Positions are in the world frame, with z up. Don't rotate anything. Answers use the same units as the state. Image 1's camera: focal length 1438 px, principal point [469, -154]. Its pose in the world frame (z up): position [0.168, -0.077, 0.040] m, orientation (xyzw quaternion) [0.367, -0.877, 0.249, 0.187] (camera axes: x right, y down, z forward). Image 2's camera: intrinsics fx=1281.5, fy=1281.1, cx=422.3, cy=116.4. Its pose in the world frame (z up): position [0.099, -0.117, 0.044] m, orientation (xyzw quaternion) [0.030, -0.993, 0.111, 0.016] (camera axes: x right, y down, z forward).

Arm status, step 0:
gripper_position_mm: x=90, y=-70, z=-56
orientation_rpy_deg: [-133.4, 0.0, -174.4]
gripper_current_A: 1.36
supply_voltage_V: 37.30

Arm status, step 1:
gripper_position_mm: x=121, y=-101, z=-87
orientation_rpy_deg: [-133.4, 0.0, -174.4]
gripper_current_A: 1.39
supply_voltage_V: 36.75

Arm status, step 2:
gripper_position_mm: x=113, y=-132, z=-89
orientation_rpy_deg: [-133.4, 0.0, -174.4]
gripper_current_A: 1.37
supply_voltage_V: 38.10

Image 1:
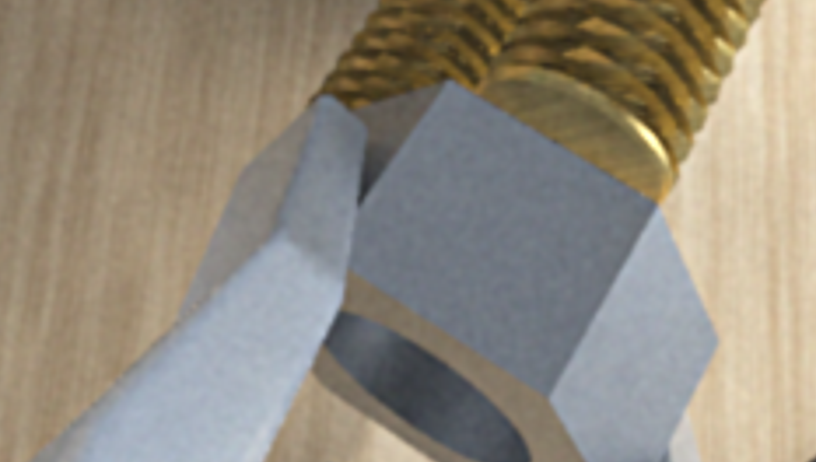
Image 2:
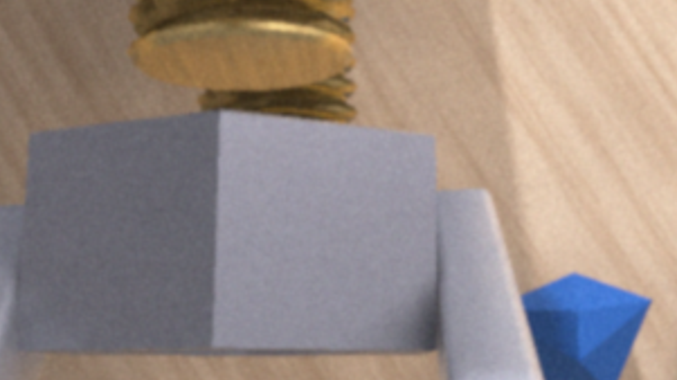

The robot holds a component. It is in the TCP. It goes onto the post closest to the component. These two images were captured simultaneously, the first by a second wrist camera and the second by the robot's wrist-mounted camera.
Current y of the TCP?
-132
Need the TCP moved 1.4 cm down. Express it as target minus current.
x=0, y=0, z=-14
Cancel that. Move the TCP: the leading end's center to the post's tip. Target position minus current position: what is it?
x=1, y=-9, z=0
